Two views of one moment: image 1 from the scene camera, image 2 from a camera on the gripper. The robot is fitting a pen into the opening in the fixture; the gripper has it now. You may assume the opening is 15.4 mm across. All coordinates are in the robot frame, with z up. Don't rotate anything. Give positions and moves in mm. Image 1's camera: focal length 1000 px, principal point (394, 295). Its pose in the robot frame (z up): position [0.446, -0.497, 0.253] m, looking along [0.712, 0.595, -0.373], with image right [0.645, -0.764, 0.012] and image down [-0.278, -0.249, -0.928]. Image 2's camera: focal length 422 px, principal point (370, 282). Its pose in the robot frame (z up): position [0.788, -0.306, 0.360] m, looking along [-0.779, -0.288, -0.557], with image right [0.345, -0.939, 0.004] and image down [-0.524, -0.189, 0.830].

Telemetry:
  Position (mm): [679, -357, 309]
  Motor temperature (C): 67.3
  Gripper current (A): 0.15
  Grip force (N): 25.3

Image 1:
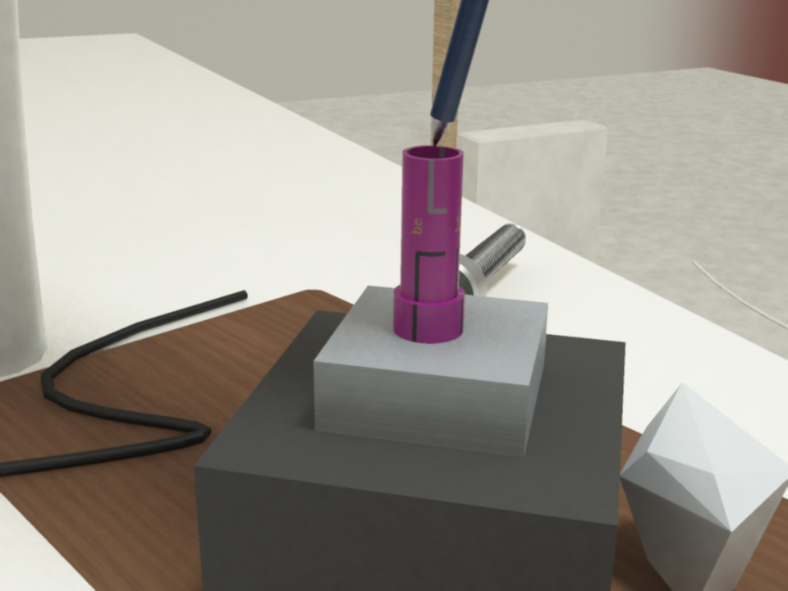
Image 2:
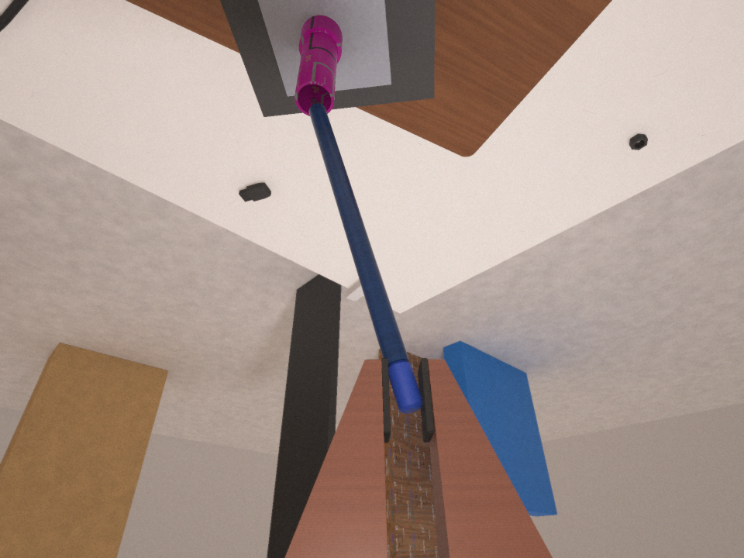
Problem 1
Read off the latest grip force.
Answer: 25.3 N
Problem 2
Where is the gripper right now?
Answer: [679, -357, 309]
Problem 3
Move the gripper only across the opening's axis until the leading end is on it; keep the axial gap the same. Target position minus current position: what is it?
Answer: [-2, -1, 0]
